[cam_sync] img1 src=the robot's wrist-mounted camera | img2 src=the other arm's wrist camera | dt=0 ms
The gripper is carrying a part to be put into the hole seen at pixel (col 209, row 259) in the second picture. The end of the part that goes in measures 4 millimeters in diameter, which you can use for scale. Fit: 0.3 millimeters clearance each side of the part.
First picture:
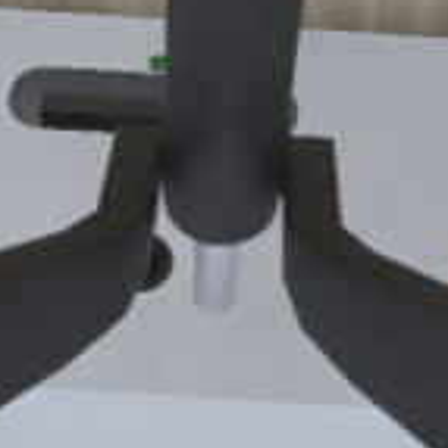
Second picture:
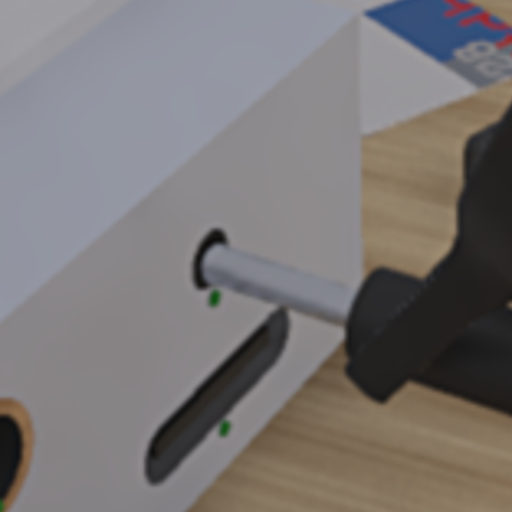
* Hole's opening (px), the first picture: (138, 261)
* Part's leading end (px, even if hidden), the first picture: (214, 298)
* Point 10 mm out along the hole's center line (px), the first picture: (137, 207)
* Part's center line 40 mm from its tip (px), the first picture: (232, 36)
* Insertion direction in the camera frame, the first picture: [-0.06, 0.60, 0.80]
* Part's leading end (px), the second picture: (209, 261)
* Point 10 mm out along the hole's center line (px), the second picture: (291, 286)
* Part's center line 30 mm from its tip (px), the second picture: (483, 352)
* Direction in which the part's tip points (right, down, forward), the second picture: [-0.86, -0.31, 0.41]
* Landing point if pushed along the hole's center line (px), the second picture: (164, 246)
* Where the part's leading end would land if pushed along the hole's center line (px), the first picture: (212, 325)
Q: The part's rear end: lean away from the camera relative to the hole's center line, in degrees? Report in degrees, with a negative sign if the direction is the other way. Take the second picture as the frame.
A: 0
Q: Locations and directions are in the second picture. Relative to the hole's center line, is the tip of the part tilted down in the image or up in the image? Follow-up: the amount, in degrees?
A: 0 degrees
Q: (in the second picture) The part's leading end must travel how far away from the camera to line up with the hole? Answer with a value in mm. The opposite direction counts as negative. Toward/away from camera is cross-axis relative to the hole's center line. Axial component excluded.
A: +9.8
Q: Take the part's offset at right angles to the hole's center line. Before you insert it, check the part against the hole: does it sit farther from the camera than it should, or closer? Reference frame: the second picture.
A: Closer
